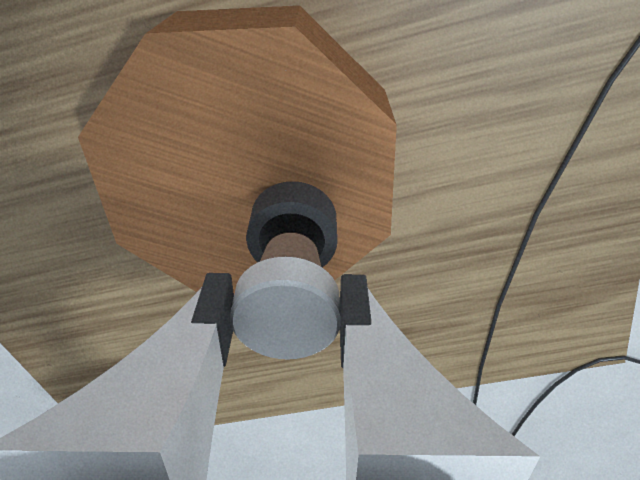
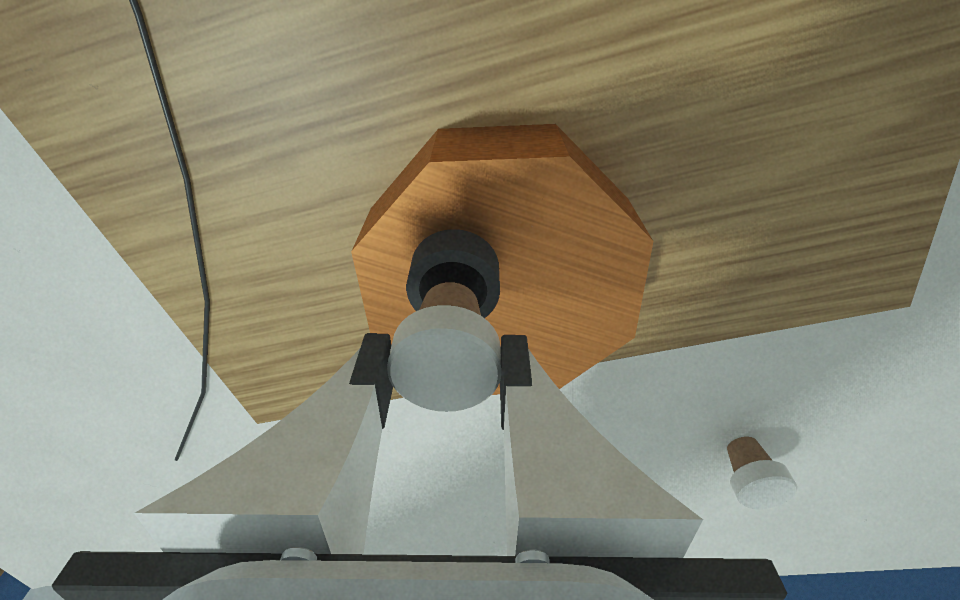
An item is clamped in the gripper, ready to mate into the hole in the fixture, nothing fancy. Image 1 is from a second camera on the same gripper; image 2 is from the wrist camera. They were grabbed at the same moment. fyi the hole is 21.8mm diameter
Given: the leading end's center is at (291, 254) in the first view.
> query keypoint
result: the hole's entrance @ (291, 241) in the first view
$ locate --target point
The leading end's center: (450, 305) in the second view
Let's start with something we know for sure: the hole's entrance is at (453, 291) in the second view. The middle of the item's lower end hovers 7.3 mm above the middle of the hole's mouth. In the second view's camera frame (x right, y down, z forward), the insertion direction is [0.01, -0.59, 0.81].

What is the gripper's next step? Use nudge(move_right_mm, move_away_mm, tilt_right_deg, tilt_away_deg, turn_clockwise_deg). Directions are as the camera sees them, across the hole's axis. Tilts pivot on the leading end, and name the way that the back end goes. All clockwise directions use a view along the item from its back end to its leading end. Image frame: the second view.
nudge(0.3, -0.2, 0, 0, 0)
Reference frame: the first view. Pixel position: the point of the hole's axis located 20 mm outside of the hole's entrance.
(288, 280)
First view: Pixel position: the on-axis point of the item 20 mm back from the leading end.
(287, 297)
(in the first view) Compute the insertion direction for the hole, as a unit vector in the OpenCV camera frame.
[0.01, -0.58, 0.81]
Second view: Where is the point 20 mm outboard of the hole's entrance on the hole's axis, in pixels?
(449, 331)
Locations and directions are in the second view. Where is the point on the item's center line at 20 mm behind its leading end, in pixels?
(446, 348)
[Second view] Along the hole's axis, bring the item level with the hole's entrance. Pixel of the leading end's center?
(452, 291)
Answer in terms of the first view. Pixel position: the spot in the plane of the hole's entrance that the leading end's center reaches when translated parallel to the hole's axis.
(292, 241)
